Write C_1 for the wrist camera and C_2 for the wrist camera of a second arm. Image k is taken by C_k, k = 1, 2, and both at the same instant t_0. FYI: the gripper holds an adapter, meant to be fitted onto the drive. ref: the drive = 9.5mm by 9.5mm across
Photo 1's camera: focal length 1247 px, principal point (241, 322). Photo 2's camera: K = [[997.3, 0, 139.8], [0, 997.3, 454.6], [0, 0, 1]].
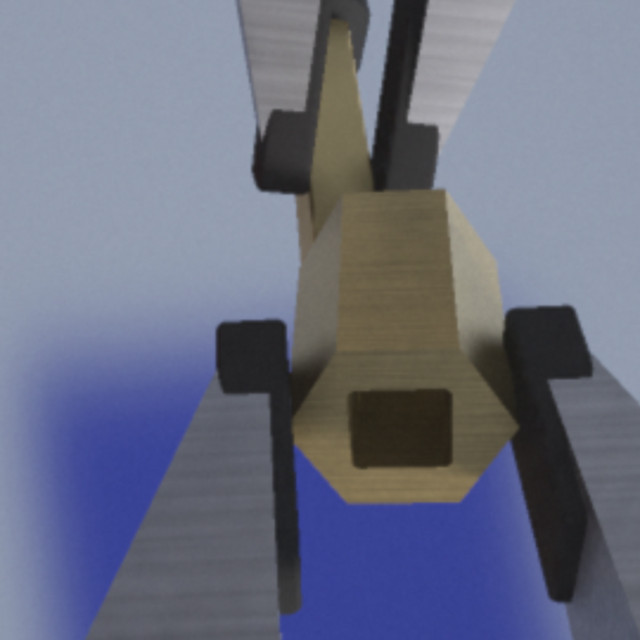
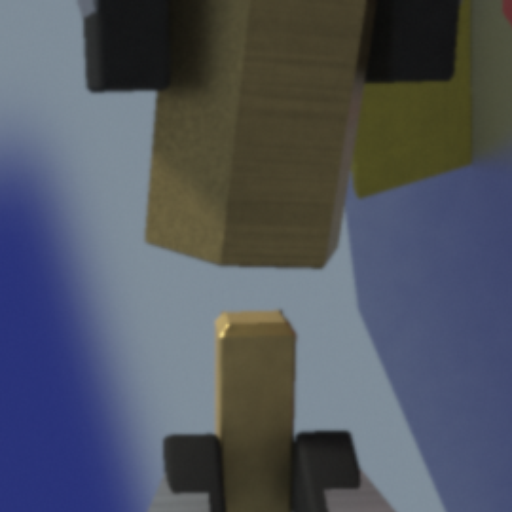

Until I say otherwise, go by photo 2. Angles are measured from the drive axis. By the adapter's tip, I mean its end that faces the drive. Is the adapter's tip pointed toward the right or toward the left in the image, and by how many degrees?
Toward the left, 7°
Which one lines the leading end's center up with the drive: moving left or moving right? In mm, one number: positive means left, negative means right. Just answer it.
-1.4
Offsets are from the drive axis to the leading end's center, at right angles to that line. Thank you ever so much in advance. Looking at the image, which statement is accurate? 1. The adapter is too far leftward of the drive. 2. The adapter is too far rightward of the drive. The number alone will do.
1
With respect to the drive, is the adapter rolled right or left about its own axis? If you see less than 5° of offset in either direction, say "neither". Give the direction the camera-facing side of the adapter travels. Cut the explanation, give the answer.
Right
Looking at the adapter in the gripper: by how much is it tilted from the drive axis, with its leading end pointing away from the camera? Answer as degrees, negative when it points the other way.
3
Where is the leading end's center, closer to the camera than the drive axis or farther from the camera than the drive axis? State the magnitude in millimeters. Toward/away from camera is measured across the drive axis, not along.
13.4 mm closer
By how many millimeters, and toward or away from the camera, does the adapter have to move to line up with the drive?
13.4 mm away from the camera.
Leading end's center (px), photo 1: (396, 263)
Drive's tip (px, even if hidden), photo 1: (346, 290)
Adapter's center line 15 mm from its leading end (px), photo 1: (398, 341)
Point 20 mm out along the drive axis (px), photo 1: (359, 399)
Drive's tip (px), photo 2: (254, 316)
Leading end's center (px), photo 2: (243, 246)
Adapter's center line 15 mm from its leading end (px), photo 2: (260, 102)
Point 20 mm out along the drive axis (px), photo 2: (256, 151)
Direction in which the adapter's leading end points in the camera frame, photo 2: [-0.08, 0.91, 0.41]
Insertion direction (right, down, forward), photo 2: [0.03, 0.94, 0.35]
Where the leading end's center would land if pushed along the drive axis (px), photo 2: (242, 342)
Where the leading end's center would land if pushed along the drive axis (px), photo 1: (386, 208)
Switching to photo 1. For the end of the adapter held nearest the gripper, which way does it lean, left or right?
left
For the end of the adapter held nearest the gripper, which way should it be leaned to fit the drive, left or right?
right
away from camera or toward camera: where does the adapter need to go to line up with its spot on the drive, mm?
away from camera, 11.8 mm
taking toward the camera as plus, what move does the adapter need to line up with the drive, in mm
-11.8 mm
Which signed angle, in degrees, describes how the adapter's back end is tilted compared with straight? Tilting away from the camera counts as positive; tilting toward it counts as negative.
-5°
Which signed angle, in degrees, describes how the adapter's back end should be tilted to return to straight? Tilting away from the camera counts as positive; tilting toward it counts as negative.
+5°
